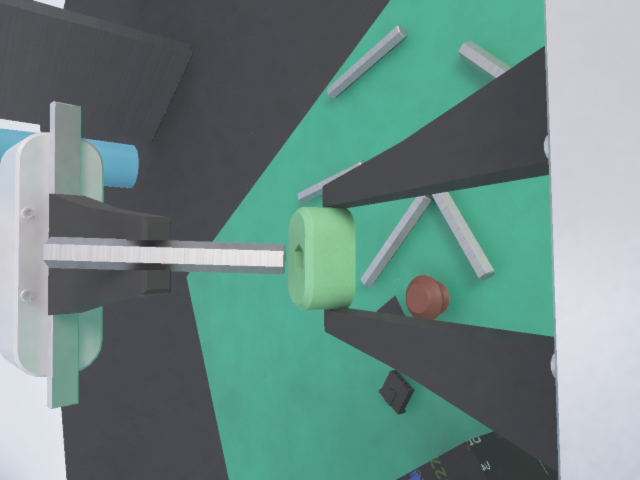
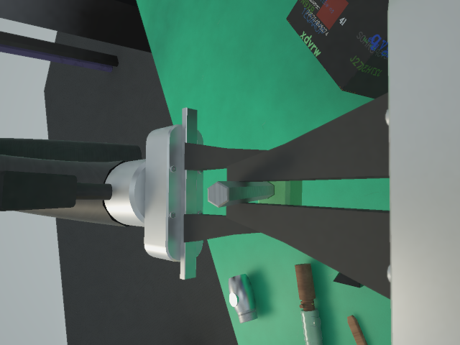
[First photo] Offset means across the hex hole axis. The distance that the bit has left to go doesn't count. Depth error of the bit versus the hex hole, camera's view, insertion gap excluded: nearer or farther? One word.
farther

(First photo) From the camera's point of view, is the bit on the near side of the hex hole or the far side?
The far side.

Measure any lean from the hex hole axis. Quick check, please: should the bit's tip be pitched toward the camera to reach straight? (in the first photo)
No

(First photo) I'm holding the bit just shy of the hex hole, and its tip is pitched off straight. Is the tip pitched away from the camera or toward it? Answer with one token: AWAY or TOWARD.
TOWARD

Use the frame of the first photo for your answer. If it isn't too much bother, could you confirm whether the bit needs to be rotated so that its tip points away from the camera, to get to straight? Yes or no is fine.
Yes

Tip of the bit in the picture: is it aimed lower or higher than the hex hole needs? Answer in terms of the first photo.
lower

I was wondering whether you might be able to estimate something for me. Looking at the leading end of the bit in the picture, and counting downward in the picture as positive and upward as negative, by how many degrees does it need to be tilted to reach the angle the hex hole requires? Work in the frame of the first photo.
-2°

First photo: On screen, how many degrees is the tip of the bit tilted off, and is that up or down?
2°, down
